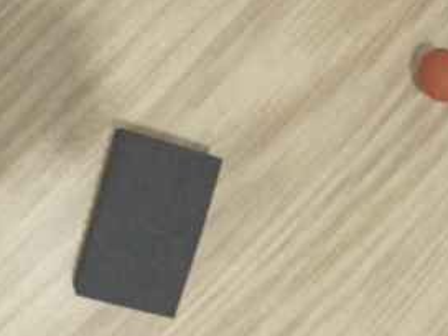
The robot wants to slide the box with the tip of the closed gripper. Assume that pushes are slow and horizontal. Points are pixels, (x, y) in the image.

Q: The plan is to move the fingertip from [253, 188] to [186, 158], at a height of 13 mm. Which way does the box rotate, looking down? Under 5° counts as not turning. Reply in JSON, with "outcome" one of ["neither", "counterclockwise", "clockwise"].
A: {"outcome": "counterclockwise"}
